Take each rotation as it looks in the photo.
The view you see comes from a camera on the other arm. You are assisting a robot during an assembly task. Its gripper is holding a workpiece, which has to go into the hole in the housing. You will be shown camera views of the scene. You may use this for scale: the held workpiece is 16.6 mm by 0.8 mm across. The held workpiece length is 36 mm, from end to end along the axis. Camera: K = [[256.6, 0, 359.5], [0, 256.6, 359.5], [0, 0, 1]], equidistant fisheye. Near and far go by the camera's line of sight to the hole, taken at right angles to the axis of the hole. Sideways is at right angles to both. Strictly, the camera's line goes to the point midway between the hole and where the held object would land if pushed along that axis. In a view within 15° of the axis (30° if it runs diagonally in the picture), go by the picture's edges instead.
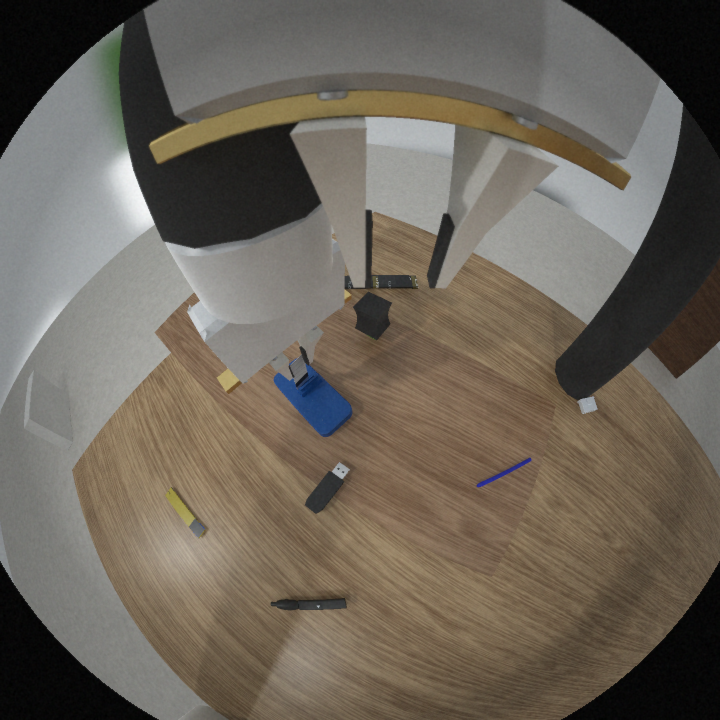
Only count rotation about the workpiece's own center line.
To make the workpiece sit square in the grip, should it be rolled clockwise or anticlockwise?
clockwise
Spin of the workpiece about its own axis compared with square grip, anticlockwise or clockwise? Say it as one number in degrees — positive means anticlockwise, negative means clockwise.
12
